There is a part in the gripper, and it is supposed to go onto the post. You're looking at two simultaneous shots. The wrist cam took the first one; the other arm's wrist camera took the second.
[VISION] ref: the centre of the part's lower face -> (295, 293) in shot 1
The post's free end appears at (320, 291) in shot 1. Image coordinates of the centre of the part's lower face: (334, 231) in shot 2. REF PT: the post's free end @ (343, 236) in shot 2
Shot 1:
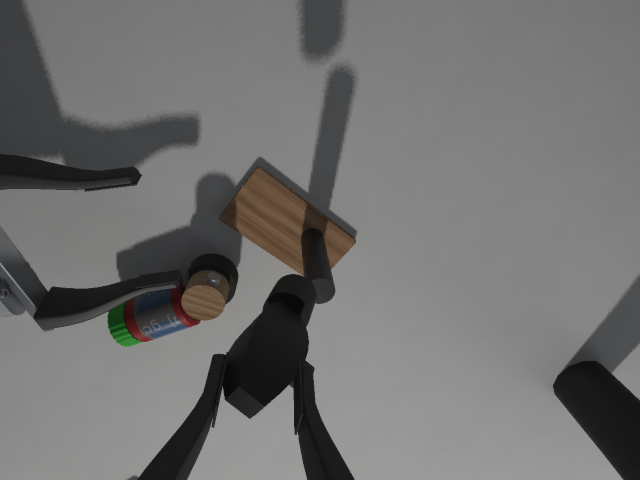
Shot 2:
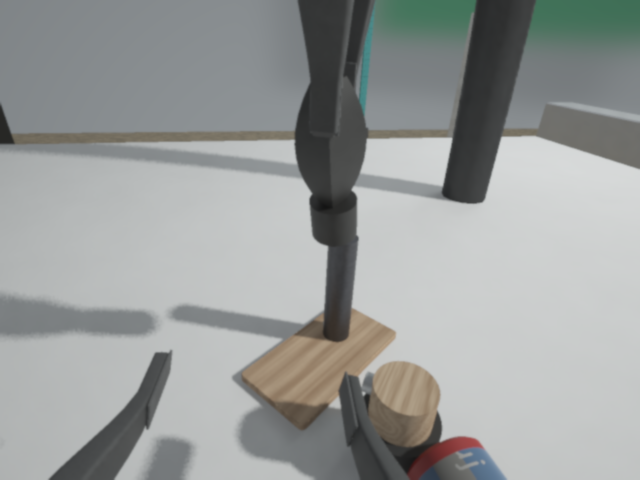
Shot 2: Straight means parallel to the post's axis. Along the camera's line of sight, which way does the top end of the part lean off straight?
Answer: Toward the camera

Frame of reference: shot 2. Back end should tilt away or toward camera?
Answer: away

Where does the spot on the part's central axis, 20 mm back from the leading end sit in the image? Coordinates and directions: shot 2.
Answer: (333, 199)

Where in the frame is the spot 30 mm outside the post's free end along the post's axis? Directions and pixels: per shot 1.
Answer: (325, 326)

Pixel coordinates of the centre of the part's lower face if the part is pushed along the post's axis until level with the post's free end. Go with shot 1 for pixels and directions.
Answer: (295, 283)

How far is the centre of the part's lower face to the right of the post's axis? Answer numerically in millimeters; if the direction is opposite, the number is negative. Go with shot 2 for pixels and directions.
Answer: -4.9

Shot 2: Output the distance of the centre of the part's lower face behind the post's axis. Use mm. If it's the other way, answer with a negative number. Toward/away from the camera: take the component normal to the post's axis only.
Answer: -14.1

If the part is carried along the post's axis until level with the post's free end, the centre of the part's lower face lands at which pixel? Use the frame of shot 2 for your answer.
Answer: (333, 249)

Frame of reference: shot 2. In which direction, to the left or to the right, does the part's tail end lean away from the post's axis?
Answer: left

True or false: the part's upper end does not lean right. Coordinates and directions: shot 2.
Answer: true

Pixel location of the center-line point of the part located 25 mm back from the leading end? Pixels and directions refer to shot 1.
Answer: (283, 320)

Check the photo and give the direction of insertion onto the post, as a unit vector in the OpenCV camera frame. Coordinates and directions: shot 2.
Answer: [-0.04, 0.88, 0.47]

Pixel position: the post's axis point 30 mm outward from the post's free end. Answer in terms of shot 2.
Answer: (347, 184)
